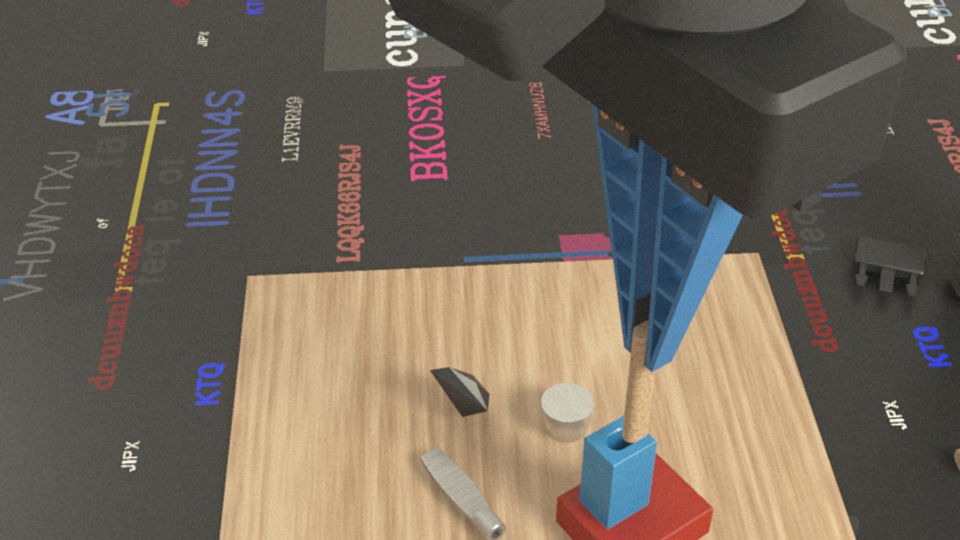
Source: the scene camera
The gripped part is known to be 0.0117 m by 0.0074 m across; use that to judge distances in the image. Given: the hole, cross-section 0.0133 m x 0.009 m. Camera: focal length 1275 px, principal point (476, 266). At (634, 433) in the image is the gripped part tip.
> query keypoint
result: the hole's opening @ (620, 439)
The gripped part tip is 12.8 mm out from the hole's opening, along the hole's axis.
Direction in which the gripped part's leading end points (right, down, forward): [0.01, 0.74, 0.67]
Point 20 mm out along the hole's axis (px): (624, 407)
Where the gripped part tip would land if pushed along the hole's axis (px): (632, 453)
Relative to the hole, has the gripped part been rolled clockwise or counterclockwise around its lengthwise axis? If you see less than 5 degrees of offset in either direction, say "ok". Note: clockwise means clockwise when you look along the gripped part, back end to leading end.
ok
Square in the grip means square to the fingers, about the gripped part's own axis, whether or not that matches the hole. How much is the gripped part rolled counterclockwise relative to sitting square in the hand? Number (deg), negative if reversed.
0
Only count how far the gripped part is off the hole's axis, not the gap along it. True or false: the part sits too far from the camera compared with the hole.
False
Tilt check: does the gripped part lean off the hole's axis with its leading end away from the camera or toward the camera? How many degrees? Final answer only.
0 degrees
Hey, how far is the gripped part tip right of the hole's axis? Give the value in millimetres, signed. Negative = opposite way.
6
